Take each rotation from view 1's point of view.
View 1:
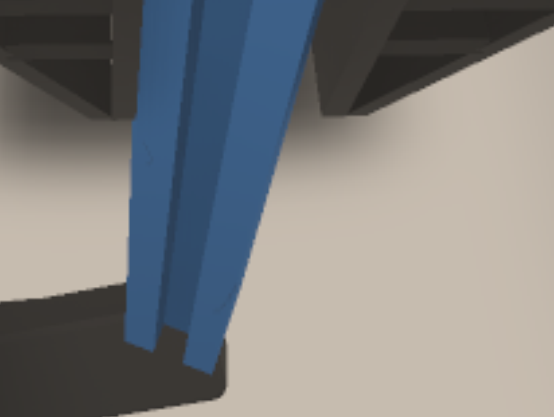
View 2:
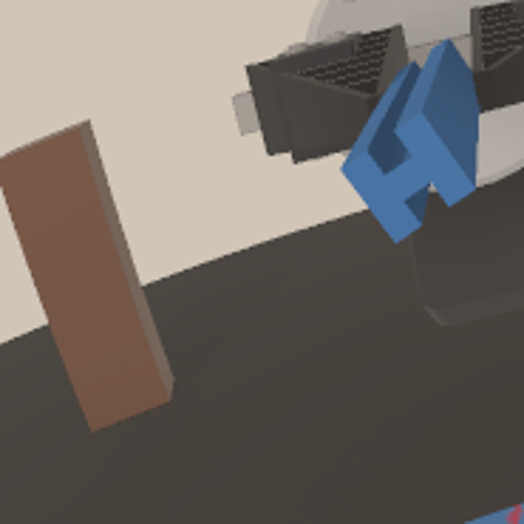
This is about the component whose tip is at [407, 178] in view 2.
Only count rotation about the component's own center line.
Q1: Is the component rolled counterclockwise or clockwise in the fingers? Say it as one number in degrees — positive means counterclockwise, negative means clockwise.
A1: -22.1
